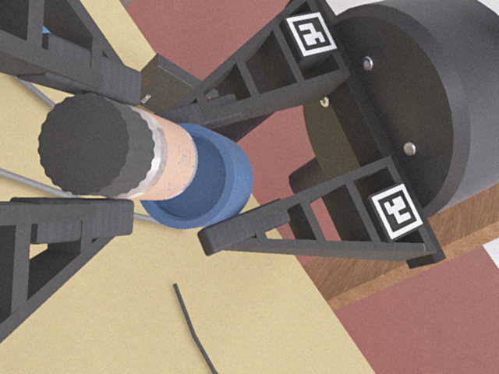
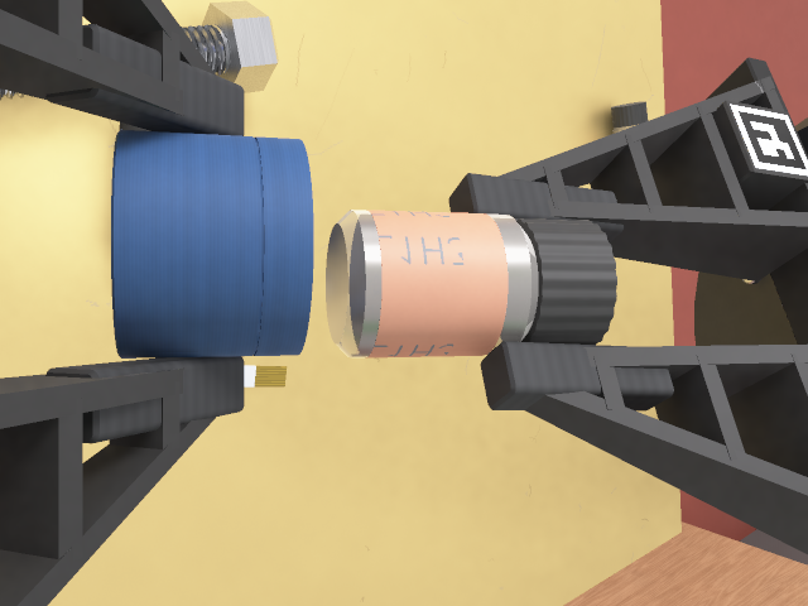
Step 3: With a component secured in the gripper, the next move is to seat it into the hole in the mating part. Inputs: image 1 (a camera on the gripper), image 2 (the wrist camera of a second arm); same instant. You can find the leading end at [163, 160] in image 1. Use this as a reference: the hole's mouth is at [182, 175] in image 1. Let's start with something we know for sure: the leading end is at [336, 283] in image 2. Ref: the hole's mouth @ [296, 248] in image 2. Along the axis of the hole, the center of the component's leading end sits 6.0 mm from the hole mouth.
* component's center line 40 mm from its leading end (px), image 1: [83, 144]
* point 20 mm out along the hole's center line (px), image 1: [153, 171]
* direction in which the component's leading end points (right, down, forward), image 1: [0.24, 0.04, 0.97]
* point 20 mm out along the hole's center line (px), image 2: [430, 250]
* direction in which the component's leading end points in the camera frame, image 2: [-0.96, 0.00, -0.26]
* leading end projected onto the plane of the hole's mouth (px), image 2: [295, 283]
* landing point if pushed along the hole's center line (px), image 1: [171, 162]

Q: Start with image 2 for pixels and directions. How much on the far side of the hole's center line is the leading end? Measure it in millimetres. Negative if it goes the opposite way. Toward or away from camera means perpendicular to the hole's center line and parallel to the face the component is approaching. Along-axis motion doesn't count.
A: 1.4

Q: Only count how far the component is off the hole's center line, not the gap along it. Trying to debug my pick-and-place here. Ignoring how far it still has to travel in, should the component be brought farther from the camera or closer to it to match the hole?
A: Closer

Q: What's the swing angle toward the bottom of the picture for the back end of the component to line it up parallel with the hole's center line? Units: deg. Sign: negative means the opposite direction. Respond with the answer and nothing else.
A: 0

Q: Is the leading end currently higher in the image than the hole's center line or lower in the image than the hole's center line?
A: lower

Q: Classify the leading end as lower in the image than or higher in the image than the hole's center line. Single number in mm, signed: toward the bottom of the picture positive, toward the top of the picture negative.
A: 5.1
